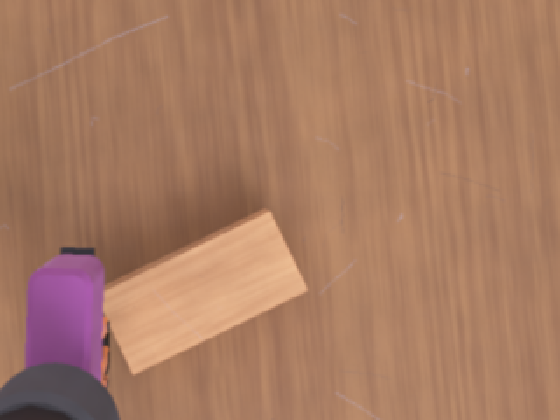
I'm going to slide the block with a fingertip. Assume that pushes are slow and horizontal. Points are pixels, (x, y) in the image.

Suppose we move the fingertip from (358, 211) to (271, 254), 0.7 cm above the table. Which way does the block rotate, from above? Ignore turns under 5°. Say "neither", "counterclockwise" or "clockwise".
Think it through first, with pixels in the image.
In the image, it goes mostly left.
The center of mass is at (201, 288).
The push's line passes through the center of mass.
Pushing left, through the center of mass, slides it with almost no turn.
Answer: neither
